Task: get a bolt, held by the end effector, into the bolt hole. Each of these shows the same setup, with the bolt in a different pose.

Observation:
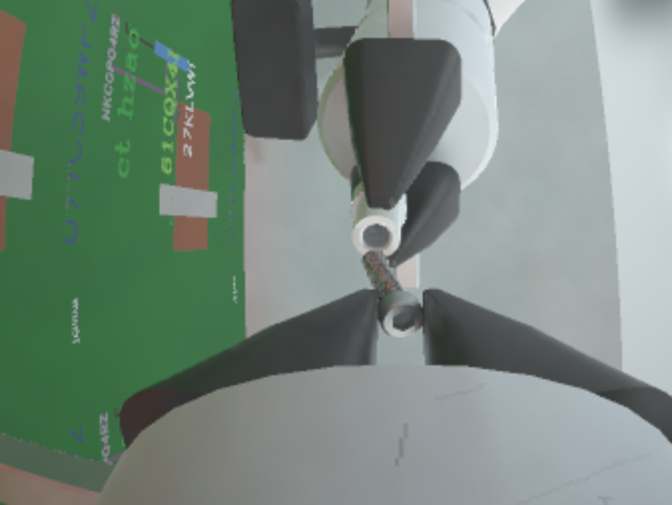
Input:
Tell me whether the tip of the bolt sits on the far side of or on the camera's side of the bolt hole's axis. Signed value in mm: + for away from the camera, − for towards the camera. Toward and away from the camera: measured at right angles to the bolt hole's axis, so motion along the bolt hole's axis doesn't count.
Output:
-3.5

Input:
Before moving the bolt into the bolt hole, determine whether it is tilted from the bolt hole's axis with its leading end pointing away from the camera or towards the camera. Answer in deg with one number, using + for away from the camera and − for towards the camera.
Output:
2

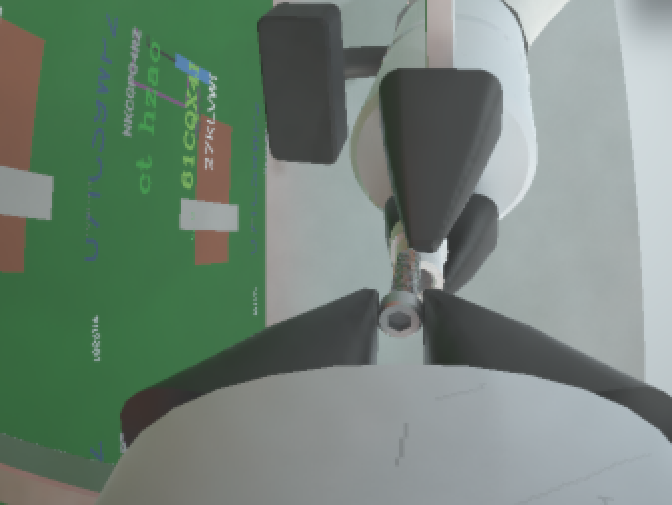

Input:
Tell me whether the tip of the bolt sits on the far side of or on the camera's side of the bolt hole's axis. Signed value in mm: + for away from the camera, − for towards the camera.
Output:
-10.8

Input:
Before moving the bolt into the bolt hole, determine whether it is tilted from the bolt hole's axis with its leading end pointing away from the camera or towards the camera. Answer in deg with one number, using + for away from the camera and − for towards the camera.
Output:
0

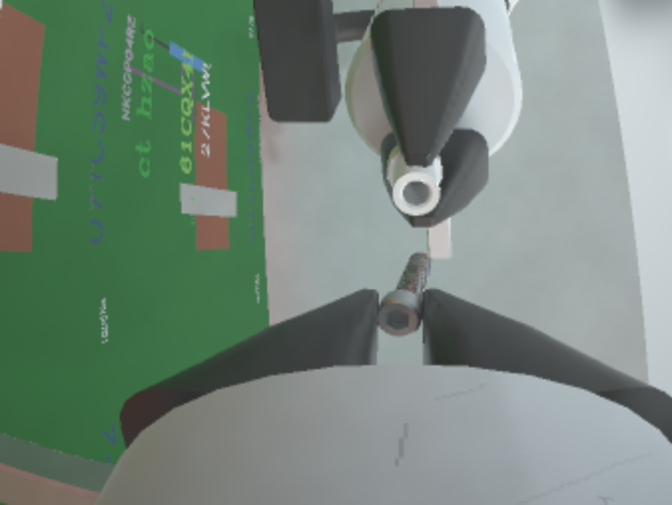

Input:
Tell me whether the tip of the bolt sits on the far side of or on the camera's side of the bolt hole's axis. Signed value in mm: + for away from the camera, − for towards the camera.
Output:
5.8

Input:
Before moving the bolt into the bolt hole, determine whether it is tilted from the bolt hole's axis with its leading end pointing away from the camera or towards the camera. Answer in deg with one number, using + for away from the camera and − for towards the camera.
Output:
3

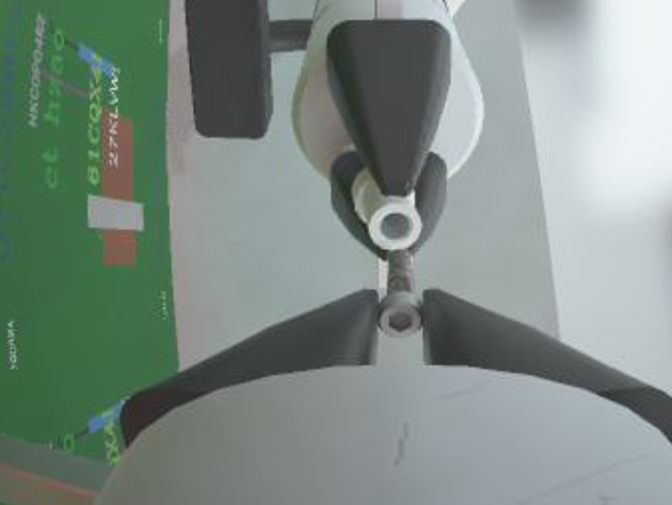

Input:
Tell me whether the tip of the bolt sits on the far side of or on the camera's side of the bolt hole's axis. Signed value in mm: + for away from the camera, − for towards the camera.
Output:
3.8

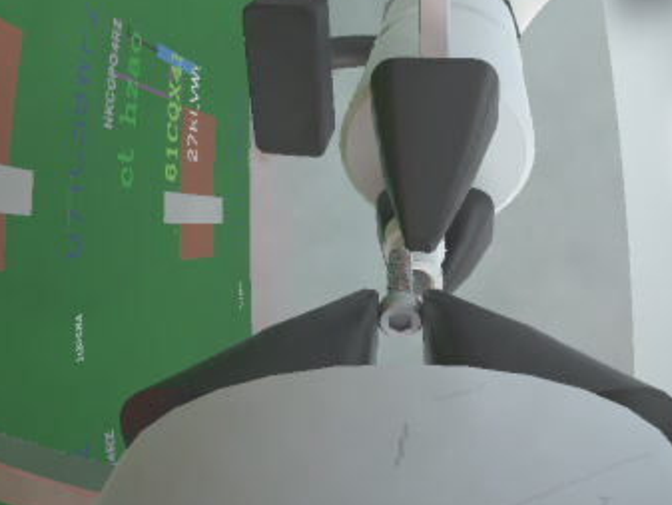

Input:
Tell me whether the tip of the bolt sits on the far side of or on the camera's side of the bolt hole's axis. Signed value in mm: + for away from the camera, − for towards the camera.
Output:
-7.8

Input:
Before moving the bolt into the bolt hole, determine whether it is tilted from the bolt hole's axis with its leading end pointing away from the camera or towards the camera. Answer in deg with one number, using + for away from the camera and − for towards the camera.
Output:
0

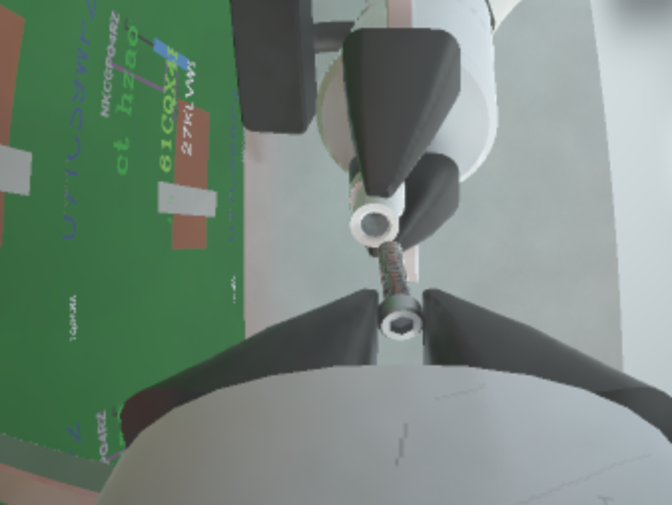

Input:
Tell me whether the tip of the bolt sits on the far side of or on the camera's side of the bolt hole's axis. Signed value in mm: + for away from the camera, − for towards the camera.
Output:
-2.5

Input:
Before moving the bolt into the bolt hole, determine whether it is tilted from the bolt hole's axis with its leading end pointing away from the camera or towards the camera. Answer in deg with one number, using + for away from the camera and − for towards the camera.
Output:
-6

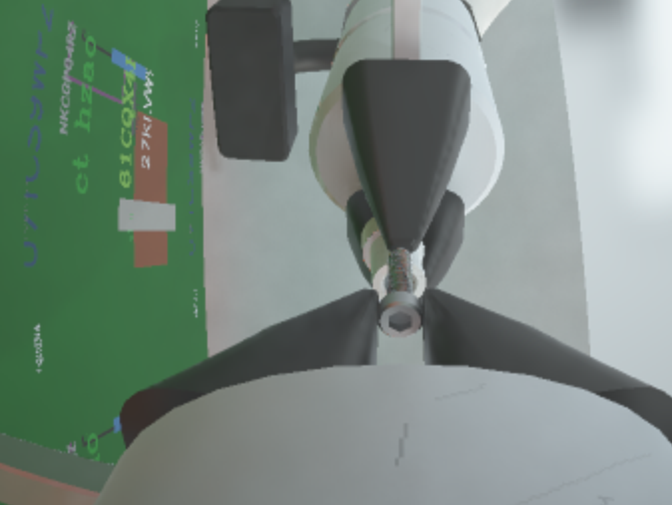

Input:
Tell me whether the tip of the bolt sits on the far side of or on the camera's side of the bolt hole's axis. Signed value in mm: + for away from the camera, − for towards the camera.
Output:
-7.2

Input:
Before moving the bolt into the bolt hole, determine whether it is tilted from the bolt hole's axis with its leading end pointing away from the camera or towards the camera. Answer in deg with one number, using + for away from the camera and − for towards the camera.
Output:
1

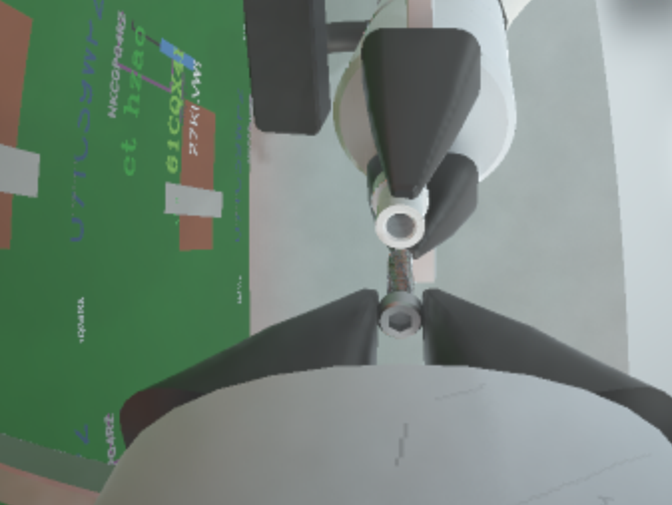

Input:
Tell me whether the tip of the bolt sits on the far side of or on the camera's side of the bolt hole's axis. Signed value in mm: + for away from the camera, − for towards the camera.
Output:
0.0

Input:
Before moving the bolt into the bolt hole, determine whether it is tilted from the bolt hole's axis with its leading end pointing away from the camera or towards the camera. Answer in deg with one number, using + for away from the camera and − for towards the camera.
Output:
0
